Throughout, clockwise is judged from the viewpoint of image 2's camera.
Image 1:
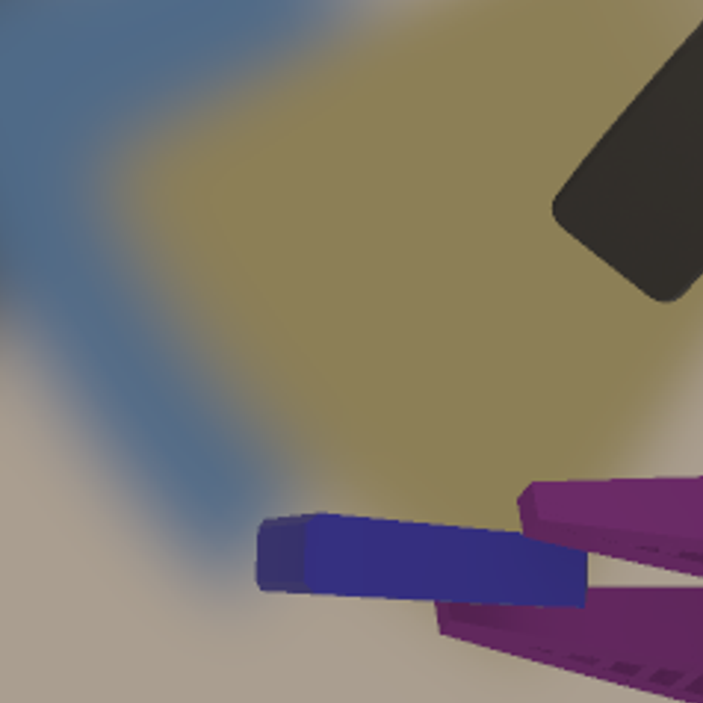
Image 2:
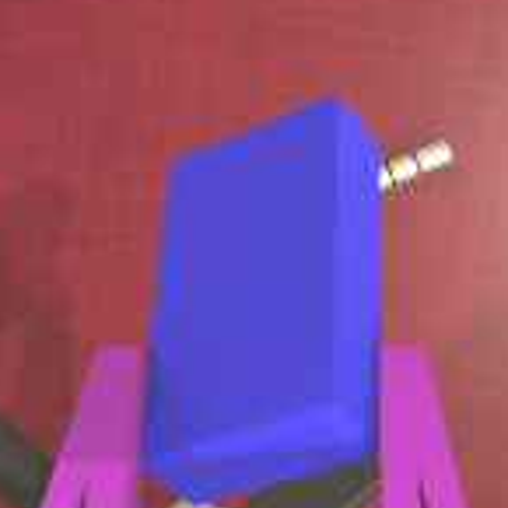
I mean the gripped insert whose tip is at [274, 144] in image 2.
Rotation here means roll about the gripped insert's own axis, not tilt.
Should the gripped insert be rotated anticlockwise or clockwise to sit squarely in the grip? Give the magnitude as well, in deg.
clockwise, 29 deg
